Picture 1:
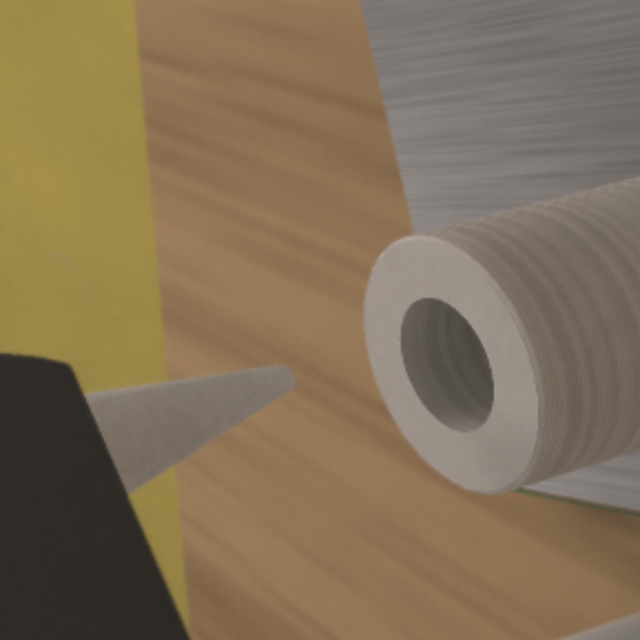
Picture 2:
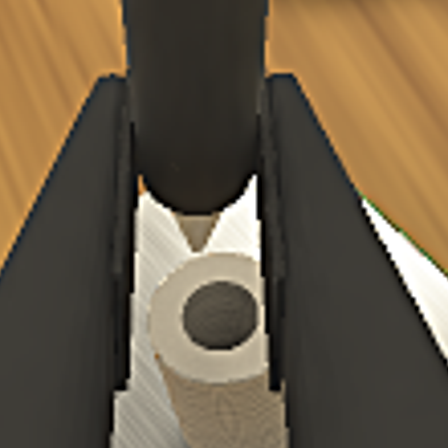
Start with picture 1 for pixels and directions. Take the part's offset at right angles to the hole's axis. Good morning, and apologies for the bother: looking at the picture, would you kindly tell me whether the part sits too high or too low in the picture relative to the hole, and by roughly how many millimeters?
Too high, by 2.6 mm
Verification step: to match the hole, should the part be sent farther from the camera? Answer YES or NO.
NO
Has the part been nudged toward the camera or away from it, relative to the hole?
Away from it
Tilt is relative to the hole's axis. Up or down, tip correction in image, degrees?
Down 4°
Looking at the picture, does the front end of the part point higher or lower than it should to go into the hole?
higher
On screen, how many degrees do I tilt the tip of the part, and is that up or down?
4°, down
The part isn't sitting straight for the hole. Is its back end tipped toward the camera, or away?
Toward
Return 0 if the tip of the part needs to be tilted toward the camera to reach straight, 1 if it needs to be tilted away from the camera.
0
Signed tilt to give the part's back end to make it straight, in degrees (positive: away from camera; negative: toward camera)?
+13°
